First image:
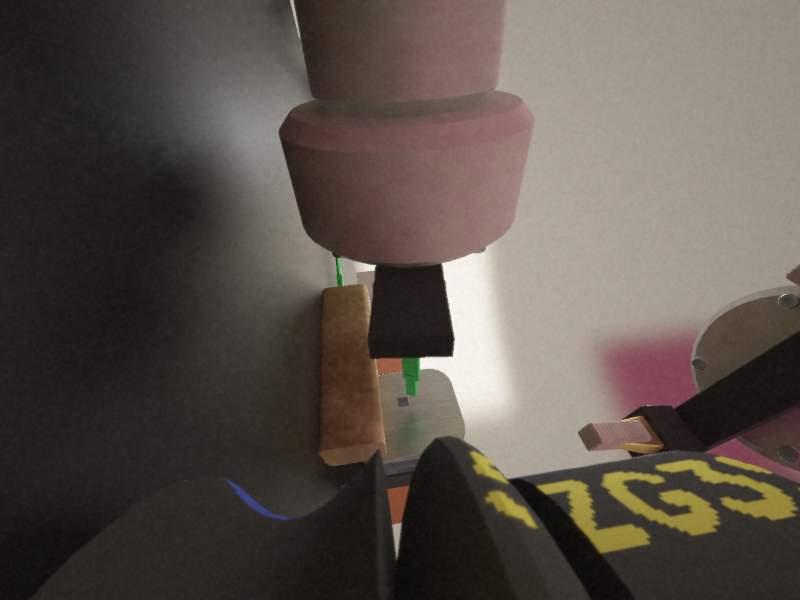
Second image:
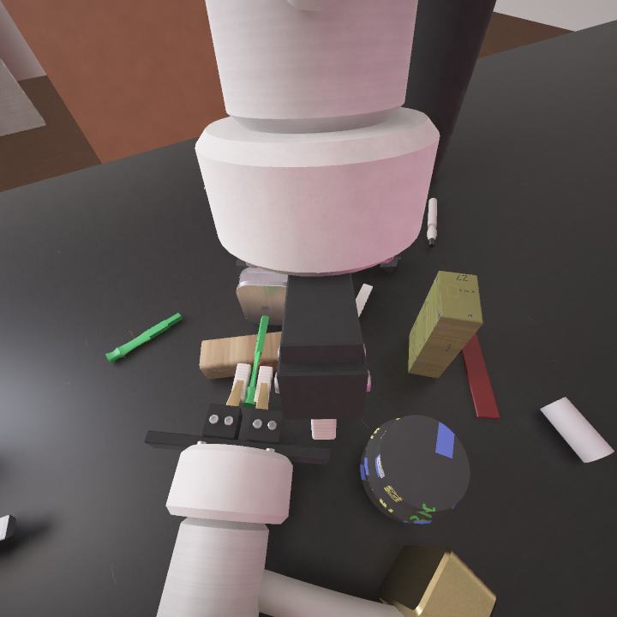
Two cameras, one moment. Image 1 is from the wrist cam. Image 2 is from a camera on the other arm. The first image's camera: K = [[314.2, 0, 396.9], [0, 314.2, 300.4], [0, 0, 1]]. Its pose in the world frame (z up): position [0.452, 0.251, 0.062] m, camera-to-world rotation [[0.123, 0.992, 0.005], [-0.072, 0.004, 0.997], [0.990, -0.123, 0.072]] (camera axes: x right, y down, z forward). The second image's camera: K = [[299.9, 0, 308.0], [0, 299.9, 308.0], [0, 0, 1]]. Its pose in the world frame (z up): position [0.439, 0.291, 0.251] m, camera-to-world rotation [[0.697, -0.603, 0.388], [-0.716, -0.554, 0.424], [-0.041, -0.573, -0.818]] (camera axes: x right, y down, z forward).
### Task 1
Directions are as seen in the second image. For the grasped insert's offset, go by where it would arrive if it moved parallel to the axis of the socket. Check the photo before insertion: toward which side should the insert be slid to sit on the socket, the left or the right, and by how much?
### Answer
The left, 1 mm
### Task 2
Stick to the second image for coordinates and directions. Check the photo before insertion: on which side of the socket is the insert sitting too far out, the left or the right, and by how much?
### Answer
The right, 1 mm
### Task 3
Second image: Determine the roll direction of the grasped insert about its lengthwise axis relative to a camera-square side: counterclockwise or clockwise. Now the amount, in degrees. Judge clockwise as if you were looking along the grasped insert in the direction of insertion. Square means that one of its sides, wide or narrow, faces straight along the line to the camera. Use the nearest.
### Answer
Can't tell exactly from this view: somewhere between 28.0° clockwise and 41.0° counterclockwise. A closer look or another angle would help.
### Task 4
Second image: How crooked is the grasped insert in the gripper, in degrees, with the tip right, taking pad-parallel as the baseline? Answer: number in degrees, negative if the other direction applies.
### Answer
0.0
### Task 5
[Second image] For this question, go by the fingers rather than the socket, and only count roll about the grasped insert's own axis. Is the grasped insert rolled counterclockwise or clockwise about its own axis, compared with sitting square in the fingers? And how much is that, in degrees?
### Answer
Can't tell exactly from this view: somewhere between 25.0° clockwise and 5.0° counterclockwise. I'd look again from closer, or from another side.
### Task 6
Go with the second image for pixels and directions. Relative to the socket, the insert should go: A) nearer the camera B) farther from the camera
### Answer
B
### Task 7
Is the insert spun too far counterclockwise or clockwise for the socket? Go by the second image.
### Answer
Clockwise
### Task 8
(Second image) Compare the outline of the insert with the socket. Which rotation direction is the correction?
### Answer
Counterclockwise
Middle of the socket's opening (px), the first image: (403, 401)
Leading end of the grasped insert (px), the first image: (412, 391)
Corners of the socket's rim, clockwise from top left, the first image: (397, 398), (407, 396), (408, 405), (398, 407)
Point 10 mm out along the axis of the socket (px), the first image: (402, 390)
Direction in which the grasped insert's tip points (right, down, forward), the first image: [0.05, 0.76, 0.64]
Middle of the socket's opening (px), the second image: (265, 308)
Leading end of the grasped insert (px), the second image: (265, 317)
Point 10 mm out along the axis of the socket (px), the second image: (263, 319)
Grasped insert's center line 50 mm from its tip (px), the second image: (252, 384)
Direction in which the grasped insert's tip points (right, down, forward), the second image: [0.08, -0.82, 0.57]
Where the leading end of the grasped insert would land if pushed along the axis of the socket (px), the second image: (267, 305)
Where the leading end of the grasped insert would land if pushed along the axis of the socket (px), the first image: (412, 404)
